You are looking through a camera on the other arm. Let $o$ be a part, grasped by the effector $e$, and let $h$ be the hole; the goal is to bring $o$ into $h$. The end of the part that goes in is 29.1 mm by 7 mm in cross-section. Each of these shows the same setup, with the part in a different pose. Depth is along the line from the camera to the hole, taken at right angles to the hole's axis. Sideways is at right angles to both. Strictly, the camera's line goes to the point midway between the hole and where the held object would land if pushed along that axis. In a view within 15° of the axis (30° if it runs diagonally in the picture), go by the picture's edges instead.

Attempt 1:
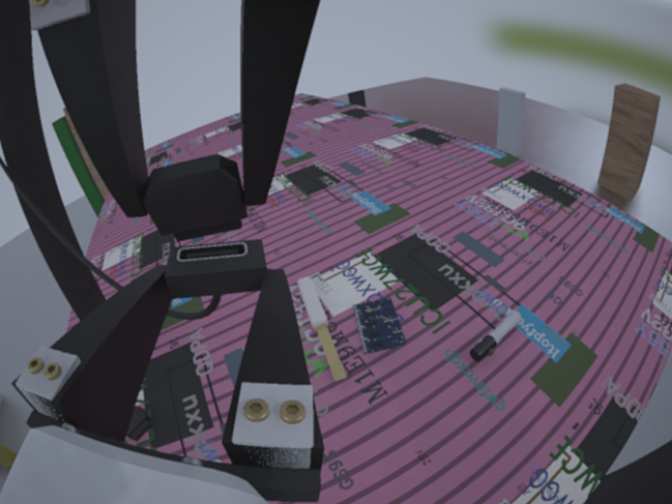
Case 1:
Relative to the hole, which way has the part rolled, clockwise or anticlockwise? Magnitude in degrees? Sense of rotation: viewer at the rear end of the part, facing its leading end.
0°
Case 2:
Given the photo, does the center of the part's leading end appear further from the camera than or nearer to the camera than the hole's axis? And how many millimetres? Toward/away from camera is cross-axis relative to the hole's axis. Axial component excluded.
Further, 0.1 mm
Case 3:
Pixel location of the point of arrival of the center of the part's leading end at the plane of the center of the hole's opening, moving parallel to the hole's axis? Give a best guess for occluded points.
(212, 251)

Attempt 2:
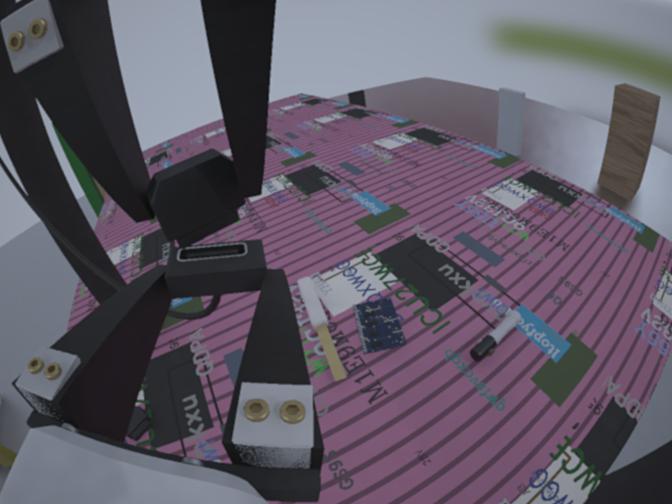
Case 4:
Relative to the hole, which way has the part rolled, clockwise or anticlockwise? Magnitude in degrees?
Anticlockwise, 23°
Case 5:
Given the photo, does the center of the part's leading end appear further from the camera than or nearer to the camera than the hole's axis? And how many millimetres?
Further, 3.4 mm
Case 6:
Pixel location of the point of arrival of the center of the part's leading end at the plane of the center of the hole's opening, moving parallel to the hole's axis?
(211, 247)

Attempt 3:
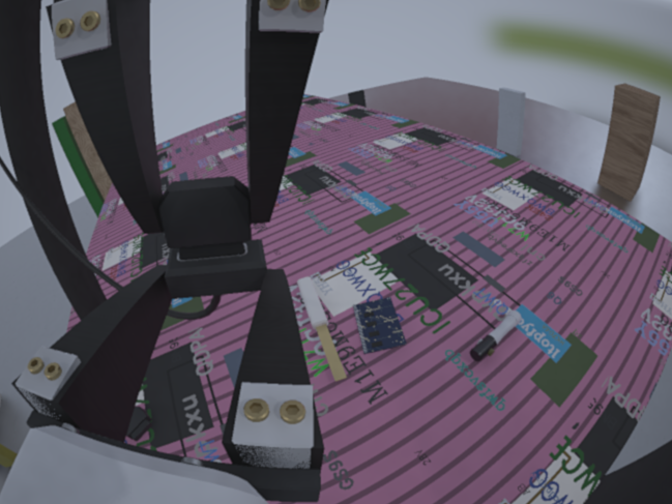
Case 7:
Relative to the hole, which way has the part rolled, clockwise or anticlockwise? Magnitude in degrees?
0°
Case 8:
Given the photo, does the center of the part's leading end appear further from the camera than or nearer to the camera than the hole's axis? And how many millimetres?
0.0 mm
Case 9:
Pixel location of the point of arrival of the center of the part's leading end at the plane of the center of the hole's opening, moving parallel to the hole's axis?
(211, 251)

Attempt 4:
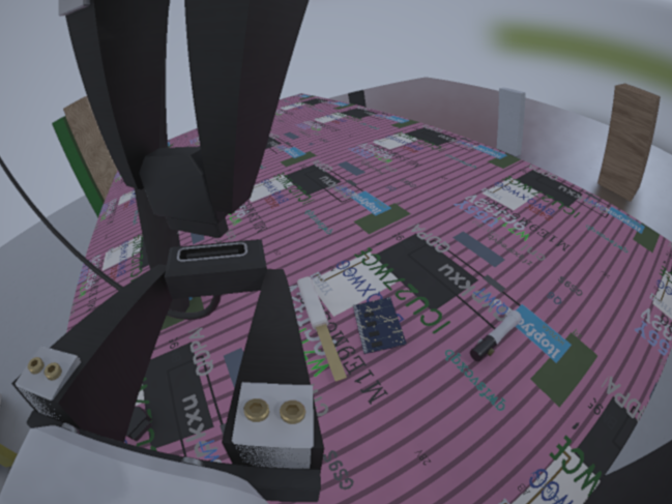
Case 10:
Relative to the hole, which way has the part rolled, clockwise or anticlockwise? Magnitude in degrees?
Clockwise, 36°
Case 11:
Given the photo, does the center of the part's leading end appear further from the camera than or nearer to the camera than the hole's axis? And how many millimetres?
Nearer, 3.1 mm
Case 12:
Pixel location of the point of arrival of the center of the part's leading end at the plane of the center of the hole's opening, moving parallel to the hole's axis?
(203, 257)

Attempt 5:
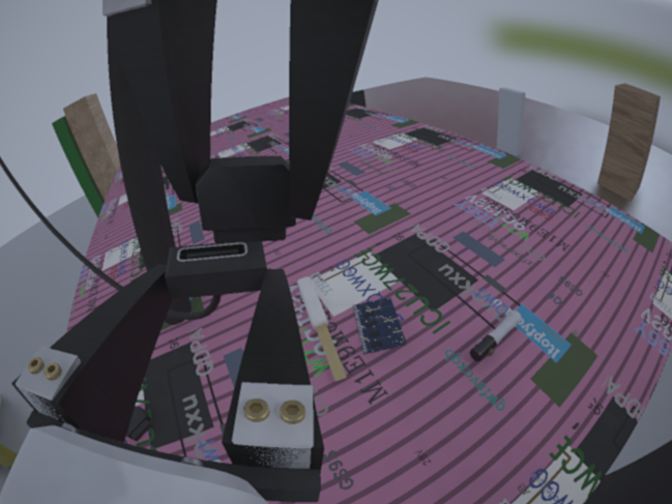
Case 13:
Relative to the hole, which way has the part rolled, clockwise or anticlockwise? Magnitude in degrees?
Clockwise, 4°
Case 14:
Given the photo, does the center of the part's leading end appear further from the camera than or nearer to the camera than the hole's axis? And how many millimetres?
Nearer, 6.8 mm
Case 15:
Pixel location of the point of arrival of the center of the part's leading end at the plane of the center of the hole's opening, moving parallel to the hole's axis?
(251, 256)

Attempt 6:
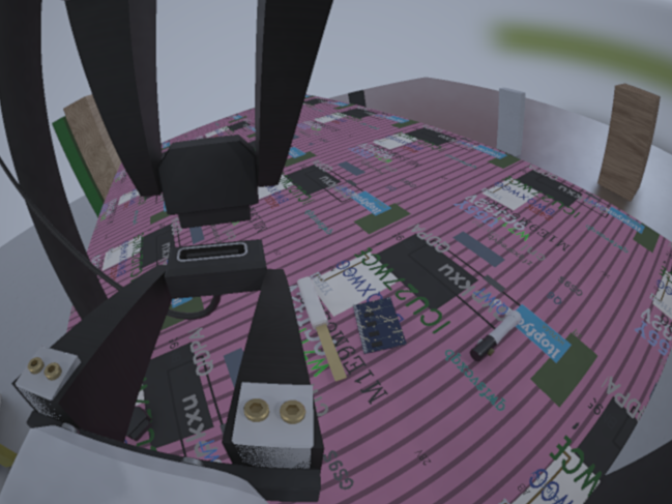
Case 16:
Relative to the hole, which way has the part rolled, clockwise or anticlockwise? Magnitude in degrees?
0°
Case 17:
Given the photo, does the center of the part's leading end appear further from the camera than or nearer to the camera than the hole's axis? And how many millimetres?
Nearer, 1.7 mm
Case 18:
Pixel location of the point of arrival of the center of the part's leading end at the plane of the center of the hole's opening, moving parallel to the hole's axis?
(220, 252)

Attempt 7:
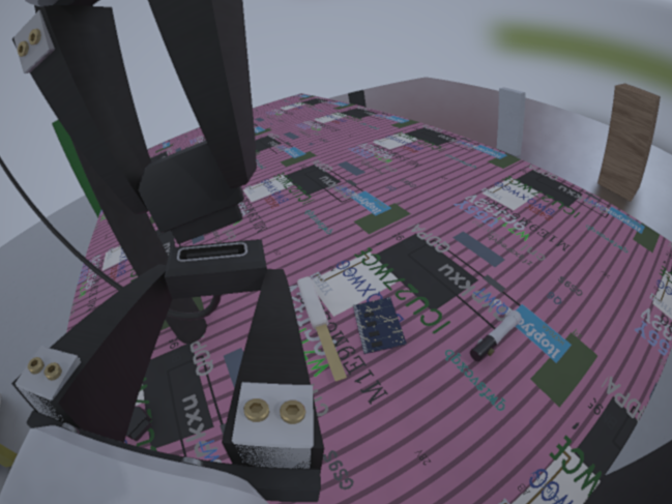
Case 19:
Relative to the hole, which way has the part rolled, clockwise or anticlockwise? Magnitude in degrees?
Anticlockwise, 2°
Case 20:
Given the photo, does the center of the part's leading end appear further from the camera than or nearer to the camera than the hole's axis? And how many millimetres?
Nearer, 3.5 mm
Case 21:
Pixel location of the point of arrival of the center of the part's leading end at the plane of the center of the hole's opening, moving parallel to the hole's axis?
(214, 256)

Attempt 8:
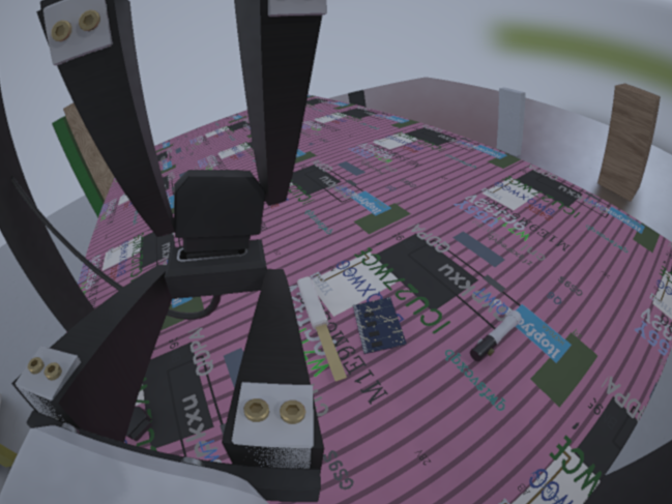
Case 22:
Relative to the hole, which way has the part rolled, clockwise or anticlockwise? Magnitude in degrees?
Anticlockwise, 9°
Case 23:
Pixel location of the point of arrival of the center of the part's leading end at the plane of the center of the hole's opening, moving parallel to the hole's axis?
(217, 251)
